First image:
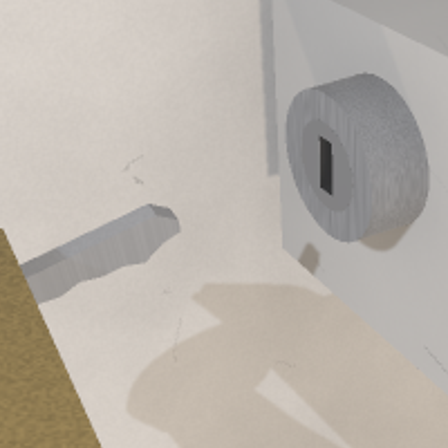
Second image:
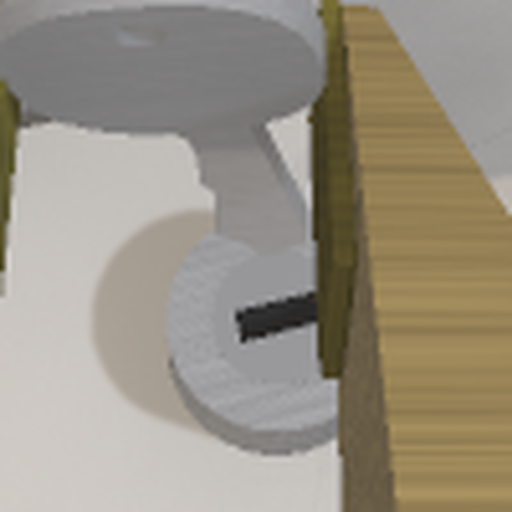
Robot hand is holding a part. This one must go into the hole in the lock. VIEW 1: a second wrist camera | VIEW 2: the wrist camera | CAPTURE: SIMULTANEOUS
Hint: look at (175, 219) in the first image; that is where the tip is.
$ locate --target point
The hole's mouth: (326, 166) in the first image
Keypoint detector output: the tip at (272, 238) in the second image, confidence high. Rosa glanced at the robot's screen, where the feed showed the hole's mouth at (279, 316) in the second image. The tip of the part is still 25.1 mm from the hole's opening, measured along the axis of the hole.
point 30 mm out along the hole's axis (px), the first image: (142, 221)
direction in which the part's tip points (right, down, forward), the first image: [0.90, -0.42, 0.14]
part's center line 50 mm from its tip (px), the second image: (145, 20)
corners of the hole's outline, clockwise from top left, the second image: (233, 311), (316, 290), (324, 321), (241, 342)
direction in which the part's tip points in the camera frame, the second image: [0.15, 0.51, 0.85]
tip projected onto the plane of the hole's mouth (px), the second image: (269, 322)
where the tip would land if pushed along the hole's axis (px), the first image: (327, 173)
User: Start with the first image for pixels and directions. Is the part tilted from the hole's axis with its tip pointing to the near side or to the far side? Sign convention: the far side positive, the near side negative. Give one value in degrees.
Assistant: -7
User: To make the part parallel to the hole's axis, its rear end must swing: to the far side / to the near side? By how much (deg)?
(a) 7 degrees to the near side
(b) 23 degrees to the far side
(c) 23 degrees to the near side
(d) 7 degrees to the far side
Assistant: a
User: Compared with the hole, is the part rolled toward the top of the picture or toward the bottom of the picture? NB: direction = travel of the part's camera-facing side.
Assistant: down
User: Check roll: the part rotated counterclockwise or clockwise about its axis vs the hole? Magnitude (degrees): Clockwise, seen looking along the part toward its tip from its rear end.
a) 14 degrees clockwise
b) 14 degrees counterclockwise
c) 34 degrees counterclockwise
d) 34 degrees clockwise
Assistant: a
